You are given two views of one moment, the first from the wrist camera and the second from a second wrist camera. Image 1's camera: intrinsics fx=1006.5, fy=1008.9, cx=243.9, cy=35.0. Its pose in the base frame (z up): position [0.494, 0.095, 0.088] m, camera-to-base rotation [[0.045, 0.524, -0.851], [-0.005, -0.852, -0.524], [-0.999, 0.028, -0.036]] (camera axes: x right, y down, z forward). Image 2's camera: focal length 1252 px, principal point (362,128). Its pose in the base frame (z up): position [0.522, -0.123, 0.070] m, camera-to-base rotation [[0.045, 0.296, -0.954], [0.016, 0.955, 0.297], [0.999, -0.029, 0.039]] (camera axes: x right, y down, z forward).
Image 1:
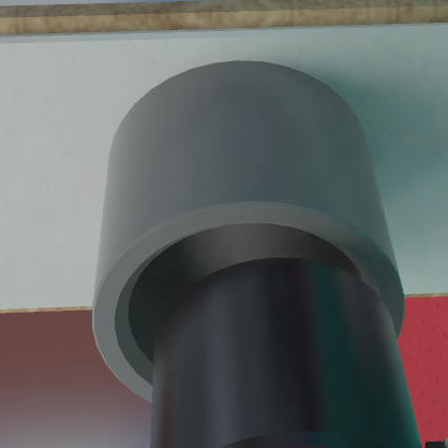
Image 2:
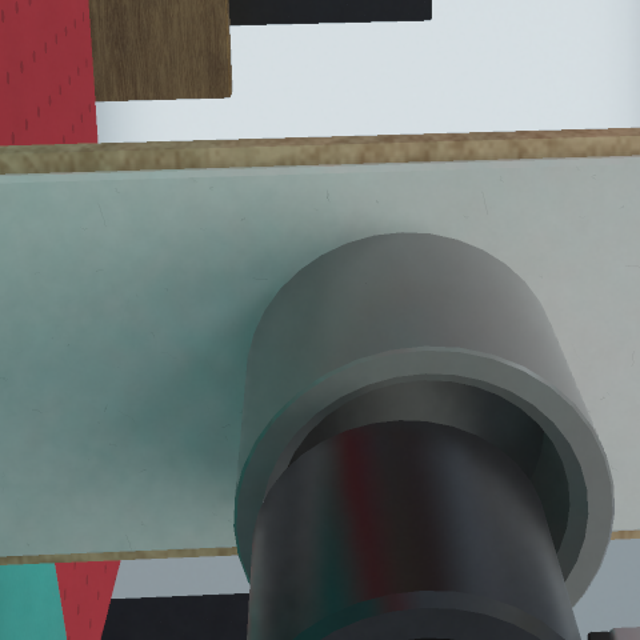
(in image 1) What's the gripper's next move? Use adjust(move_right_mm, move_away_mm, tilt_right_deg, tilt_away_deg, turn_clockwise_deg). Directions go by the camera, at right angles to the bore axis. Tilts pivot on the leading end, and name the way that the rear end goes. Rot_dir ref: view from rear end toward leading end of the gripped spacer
adjust(-3.7, -0.2, 0, 2, 0)
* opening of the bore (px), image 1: (249,323)
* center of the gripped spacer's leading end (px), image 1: (275,349)
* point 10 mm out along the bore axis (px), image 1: (252,374)
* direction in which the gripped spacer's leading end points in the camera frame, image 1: [-0.05, -0.49, 0.87]
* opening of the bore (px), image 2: (425,520)
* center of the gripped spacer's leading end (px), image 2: (400,548)
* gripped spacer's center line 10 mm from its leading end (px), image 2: (406,603)
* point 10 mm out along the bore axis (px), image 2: (433,569)
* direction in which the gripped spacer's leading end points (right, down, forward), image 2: [-0.05, -0.33, 0.94]
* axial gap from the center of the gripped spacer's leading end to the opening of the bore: 5.5 mm
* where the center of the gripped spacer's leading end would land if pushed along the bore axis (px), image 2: (397,522)
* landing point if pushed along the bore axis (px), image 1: (272,322)
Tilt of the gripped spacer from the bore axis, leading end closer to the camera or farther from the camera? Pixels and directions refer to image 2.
closer
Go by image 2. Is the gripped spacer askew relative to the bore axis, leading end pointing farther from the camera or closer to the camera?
closer
